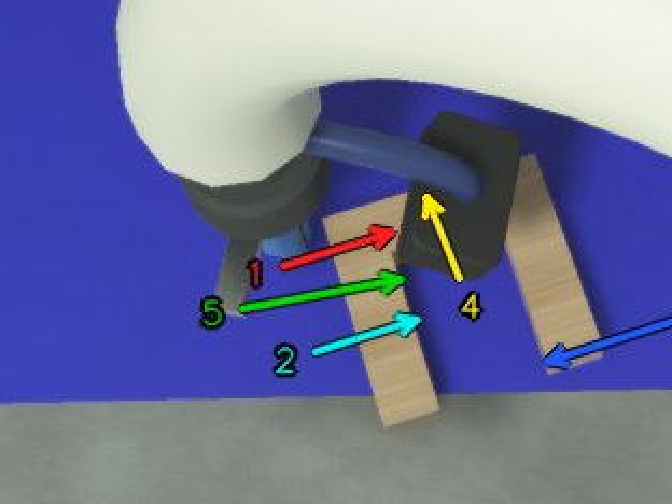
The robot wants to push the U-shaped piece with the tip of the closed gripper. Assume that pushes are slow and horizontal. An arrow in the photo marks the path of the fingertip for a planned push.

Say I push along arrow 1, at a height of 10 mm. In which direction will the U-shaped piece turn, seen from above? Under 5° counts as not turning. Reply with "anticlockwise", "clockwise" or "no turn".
clockwise
